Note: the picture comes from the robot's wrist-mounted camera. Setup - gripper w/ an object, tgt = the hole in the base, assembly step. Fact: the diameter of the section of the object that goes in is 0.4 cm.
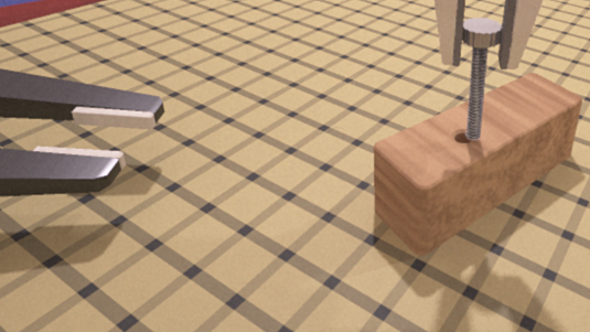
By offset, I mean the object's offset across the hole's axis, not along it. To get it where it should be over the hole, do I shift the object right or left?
left
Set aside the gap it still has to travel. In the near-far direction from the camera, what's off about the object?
It's too near the camera.
